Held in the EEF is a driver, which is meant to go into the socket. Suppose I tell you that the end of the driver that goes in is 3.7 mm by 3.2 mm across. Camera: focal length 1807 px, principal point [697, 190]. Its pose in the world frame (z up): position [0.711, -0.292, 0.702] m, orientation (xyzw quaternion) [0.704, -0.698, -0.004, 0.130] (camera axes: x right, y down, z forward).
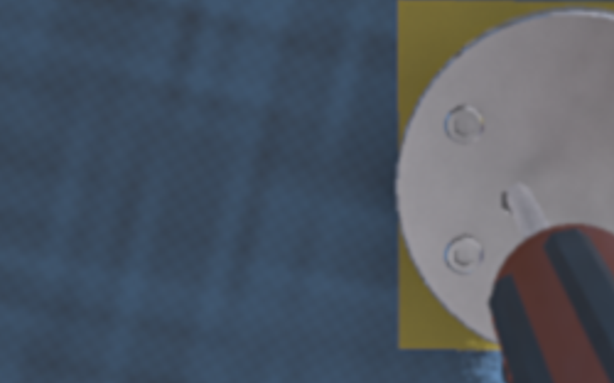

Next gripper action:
Swing the driver's tail end 8° left, pivoting on its leading end. Twist it 3° clockwise, as seen from its tail end. Shift the driver 0.9 mm left and 2.8 mm down in the image. Then slide it straight in.
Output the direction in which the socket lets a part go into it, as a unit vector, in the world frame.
[0.00, -0.12, -0.99]
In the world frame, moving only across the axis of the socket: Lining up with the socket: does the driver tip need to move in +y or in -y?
+y
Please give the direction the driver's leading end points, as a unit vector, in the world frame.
[-0.01, 0.01, -1.00]
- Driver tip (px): [517, 194]
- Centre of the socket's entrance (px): [514, 201]
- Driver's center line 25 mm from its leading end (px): [535, 229]
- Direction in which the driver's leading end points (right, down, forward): [-0.19, -0.18, 0.97]
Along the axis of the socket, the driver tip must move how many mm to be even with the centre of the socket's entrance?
Unclear from nearly end-on: about 0 to 26 mm. A look from the side would help.
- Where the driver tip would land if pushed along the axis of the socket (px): [520, 183]
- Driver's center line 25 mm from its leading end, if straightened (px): [509, 230]
